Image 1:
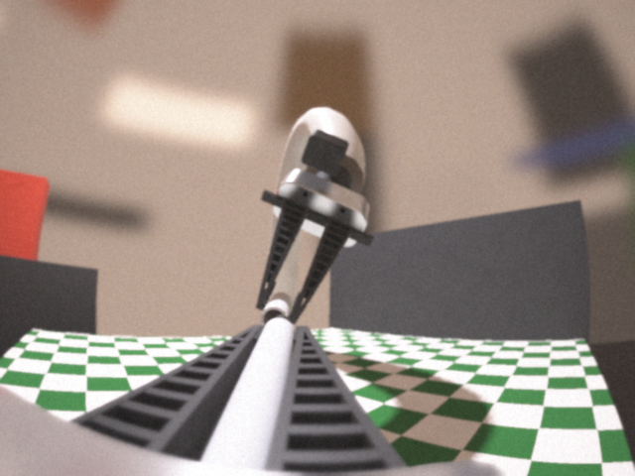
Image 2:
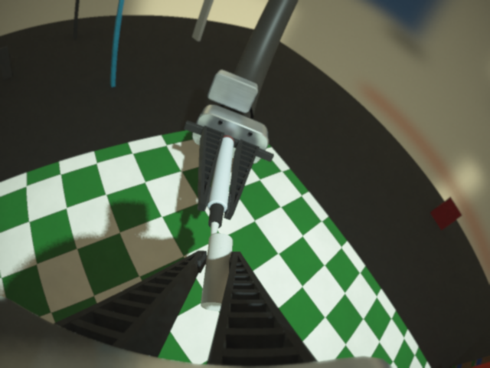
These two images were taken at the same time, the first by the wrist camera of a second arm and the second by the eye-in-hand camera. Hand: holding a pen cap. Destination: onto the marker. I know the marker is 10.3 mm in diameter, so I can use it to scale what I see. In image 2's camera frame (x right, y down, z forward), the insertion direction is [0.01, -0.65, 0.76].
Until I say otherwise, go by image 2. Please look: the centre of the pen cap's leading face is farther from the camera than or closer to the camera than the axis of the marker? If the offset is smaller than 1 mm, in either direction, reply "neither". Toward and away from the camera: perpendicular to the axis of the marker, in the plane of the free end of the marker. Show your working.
Image 2: leading end at (220, 240), marker at (213, 236)
Image 1: leading end at (273, 319), marker at (283, 318)
Let g be the gap along the axis, d the offset away from image 2's camera, and s the offset to the right in image 2
s ≈ 4.9 mm
In image 2 it looks 1.4 mm out along the axis: 0.81 g + 0.59 d - 0.01 s = 1.4
In image 1 it looks -2.3 mm out along the axis: 0.27 g - 0.96 d - 0.05 s = -2.3
Solving: g = 0.2 mm, d = 2.2 mm
Answer: Farther

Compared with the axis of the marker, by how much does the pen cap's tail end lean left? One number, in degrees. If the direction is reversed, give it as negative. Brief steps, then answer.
Leading end at (220, 240)
30 mm back along its center line: (216, 281)
If it were straight, that would be at (216, 281)
The difference has a component of 0.0 px right
At about 1.77 px/mm, that's 0.0 / 1.77 = 0.0 mm
Its tail end leans asin(0.0 / 30) = 0° that way
Answer: 0

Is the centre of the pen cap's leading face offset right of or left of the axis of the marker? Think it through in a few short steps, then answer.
Leading end at (220, 240), marker at (213, 236)
Gap along the axis ≈ 0.1 mm
Pushed straight on, it lands at (220, 239)
Its miss has a component of 7.7 px right
Scale that way ≈ 1.56 px/mm
Offset = 7.7 / 1.56 = 4.9 mm
Answer: Right
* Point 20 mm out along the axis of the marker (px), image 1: (286, 309)
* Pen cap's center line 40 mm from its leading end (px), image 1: (280, 304)
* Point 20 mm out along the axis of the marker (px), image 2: (210, 263)
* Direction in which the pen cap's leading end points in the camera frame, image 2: [0.01, -0.65, 0.76]
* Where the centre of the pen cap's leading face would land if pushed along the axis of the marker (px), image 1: (273, 319)
